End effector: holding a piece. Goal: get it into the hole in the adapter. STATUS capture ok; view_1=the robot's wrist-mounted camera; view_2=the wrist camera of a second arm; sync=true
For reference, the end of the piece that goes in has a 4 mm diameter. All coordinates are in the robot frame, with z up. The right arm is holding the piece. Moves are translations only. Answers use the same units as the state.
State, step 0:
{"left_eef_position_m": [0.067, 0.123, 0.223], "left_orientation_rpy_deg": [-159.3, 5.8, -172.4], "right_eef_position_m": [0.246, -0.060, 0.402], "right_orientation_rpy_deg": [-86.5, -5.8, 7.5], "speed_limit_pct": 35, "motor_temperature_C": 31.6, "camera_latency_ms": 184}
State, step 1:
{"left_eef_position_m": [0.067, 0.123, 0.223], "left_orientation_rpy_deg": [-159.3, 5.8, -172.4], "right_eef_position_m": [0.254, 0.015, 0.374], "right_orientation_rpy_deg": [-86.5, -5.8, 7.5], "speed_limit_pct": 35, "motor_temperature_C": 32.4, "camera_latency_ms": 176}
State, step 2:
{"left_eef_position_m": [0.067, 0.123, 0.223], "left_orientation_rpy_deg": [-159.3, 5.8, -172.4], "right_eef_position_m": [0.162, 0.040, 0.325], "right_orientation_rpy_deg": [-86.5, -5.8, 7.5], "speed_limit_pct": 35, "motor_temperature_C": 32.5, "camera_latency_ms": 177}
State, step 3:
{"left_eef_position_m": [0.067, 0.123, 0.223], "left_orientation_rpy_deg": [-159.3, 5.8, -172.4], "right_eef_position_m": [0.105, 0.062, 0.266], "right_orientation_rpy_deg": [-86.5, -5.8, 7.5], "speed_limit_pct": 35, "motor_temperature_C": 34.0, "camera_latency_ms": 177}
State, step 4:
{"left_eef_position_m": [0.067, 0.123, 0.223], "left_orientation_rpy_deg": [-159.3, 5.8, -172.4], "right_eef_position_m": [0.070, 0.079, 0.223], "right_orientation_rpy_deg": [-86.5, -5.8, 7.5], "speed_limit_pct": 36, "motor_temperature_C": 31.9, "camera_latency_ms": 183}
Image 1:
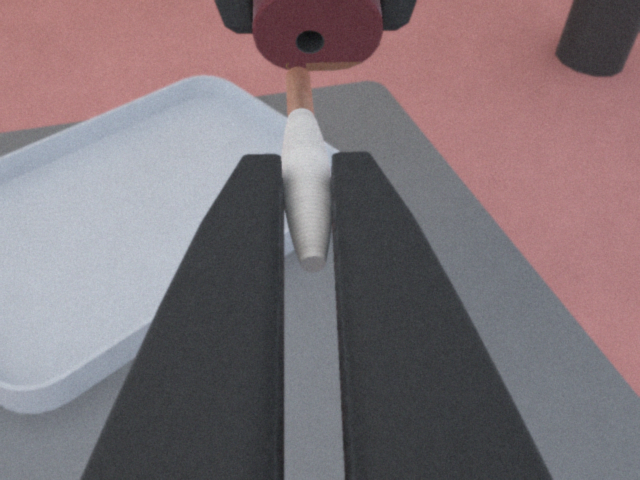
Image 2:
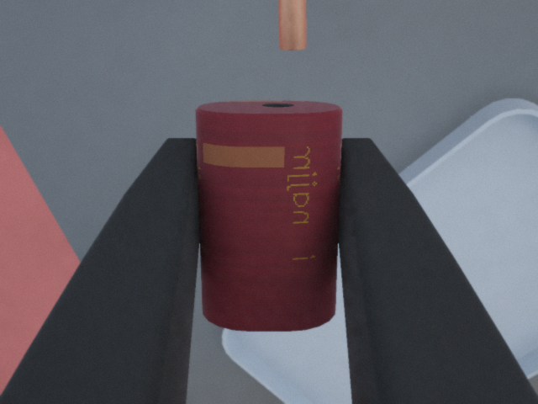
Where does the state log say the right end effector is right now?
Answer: [0.070, 0.079, 0.223]
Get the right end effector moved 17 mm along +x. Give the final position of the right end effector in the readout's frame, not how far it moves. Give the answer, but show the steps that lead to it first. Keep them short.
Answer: Now at [0.070, 0.079, 0.223]
Move by [0.017, 0.000, 0.000]
x: 0.070 + 0.017 = 0.087
y: 0.079 + 0.000 = 0.079
z: 0.223 + 0.000 = 0.223
Final answer: [0.087, 0.079, 0.223]
